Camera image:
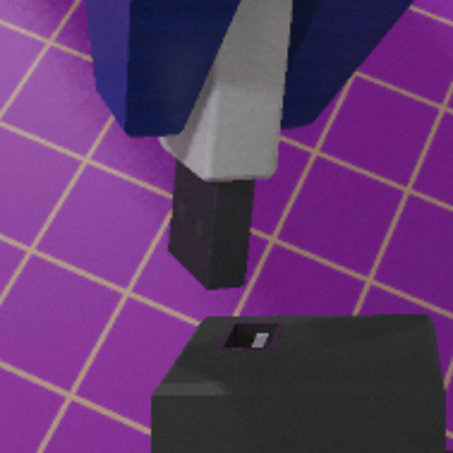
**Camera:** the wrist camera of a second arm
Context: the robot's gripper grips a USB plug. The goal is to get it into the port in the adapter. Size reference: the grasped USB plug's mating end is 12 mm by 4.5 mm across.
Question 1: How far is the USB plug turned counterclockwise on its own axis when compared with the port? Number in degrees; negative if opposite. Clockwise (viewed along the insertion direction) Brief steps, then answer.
Across its leading end, its midline runs from (185, 270) to (224, 267)
Matched to the port, that would run from (184, 267) to (225, 271)
So it's rolled about 30° counterclockwise
Final answer: 30
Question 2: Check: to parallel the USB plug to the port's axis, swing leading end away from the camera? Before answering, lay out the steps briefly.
If it were straight, the USB plug would be seen about 80° from end-on
It's seen about 70° from end-on
Its tail end leans 80 - 70 = 10° toward the camera, so its leading end points away from the camera
Final answer: no
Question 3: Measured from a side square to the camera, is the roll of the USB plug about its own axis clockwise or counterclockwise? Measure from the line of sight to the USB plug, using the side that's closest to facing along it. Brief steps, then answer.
Across its leading end, its midline runs from (185, 270) to (224, 267)
Square to the camera, that would run from (184, 267) to (226, 270)
So it's rolled about 23° counterclockwise
Final answer: counterclockwise
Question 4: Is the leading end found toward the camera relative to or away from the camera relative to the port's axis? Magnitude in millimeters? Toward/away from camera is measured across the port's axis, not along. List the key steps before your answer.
Leading end at (205, 269), port at (251, 335)
Gap along the axis ≈ 10.1 mm
Pushed straight in, it lands at (204, 365)
Its miss has a component of 27.5 px toward the camera
Scale that way ≈ 2.08 px/mm
Offset = 27.5 / 2.08 = 13.2 mm
Final answer: toward, 13.2 mm
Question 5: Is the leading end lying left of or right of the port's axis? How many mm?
left, 5.3 mm
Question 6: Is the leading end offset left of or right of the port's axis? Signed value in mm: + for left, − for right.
5.3
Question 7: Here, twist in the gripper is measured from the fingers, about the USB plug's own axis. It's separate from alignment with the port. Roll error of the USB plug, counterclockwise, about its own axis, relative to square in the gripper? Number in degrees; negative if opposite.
-7
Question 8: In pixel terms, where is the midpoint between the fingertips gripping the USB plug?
(204, 116)
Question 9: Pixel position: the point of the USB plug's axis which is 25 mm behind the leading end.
(226, 42)
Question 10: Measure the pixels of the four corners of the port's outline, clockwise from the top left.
(235, 324), (278, 323), (268, 348), (222, 348)
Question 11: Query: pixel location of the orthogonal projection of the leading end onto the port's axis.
(252, 248)
